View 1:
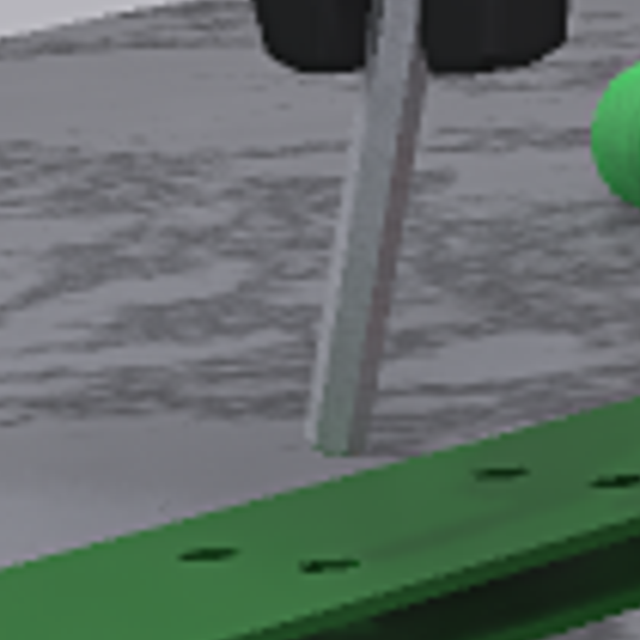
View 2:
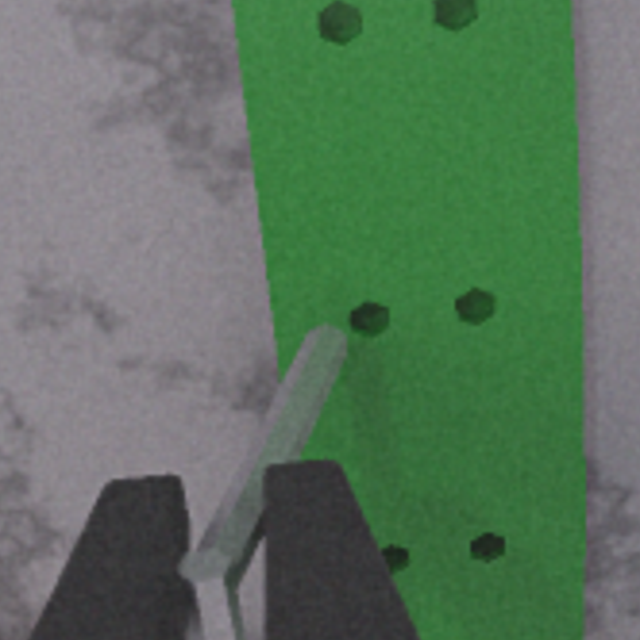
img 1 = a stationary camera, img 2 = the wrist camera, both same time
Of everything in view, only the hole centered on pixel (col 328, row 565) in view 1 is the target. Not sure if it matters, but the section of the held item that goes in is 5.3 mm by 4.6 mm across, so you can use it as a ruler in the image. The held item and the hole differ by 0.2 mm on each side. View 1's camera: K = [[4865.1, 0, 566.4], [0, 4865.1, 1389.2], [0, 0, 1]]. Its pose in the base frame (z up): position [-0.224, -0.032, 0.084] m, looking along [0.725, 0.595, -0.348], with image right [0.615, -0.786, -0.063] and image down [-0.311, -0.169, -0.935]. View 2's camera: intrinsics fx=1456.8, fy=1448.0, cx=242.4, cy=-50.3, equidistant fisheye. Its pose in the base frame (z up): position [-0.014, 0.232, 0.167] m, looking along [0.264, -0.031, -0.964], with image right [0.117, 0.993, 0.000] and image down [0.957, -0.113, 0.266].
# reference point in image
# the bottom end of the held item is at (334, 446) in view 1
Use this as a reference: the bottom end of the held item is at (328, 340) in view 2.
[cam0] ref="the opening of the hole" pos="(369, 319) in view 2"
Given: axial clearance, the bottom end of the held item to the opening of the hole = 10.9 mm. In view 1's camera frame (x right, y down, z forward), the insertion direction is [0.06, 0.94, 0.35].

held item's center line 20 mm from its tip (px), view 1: (372, 208)
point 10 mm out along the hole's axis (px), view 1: (319, 445)
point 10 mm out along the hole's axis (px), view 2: (376, 360)
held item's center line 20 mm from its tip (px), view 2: (281, 437)
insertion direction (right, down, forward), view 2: [0.00, -0.27, 0.96]
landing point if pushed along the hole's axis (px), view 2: (323, 296)
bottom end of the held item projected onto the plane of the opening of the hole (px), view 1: (345, 579)

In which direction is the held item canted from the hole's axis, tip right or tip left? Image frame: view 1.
left

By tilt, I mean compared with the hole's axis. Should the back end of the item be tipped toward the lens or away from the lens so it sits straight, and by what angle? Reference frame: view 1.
Away from the lens, 12°

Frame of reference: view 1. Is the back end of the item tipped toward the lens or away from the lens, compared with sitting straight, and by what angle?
Toward the lens, 12°

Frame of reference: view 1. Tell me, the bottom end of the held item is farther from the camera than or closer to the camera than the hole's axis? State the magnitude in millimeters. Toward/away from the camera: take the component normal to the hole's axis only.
7 mm closer
